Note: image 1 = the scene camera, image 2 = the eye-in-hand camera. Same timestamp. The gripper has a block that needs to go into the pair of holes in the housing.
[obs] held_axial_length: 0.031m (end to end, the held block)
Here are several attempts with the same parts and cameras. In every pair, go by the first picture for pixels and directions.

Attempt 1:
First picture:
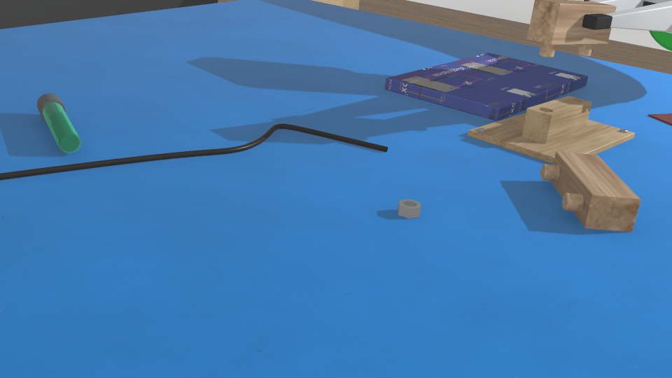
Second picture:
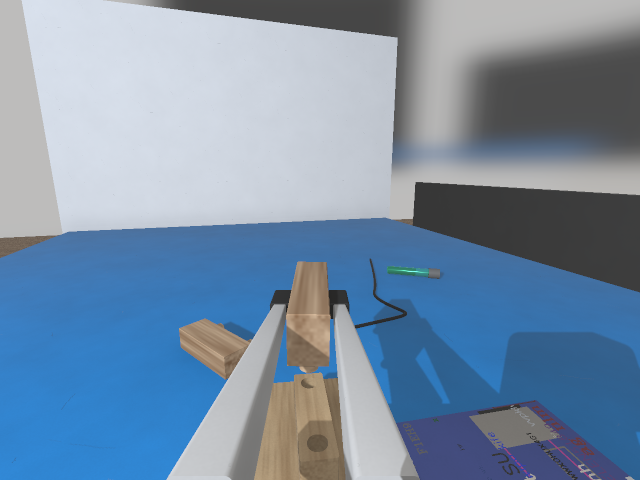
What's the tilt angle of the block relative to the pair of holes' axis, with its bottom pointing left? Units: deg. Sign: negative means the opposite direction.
1

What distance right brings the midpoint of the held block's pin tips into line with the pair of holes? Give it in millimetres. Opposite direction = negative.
3.2

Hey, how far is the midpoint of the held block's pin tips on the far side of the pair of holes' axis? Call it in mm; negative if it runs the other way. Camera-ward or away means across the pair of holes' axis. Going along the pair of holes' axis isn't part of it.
-7.8
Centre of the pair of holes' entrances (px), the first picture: (560, 105)
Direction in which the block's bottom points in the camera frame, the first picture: [-0.13, 0.94, 0.32]

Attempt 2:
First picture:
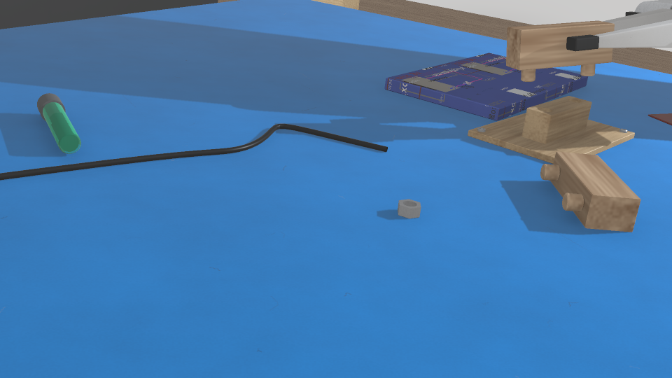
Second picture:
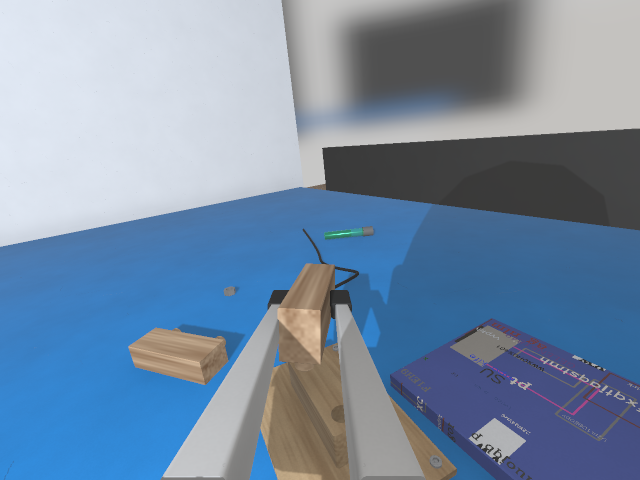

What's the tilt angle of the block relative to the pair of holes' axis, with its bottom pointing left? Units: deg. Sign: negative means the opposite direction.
-8

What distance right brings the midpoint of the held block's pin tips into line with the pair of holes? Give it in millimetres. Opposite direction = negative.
4.6

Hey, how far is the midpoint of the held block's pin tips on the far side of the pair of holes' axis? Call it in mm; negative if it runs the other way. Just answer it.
-7.7
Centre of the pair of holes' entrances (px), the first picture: (560, 105)
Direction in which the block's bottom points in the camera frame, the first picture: [0.03, 0.95, 0.32]

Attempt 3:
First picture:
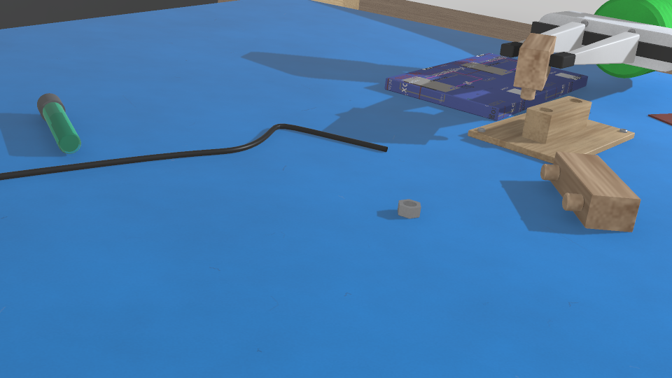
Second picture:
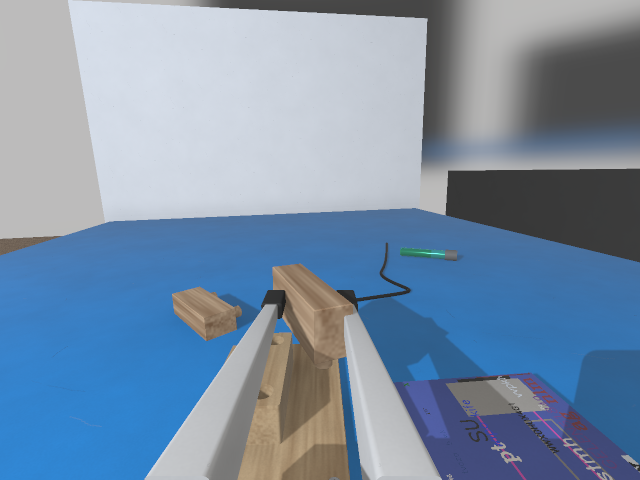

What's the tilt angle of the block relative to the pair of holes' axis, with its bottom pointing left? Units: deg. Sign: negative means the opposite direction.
-1

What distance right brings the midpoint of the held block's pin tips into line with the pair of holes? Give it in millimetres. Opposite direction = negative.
19.0
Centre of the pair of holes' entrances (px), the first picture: (560, 105)
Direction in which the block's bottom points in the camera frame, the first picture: [-0.09, 0.93, 0.35]

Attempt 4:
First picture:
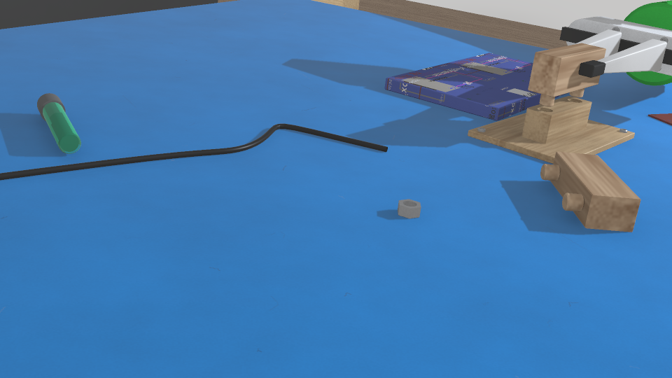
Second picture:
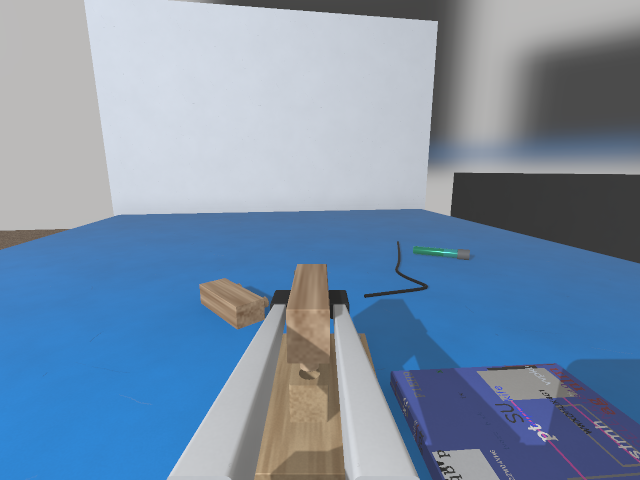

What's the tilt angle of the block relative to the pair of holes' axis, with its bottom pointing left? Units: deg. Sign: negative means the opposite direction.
0

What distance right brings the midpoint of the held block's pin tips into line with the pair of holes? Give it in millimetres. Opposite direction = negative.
0.0

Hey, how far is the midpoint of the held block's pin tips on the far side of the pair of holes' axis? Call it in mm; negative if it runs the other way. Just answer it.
0.0
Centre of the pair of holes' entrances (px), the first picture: (560, 105)
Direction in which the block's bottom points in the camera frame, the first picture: [-0.10, 0.92, 0.37]
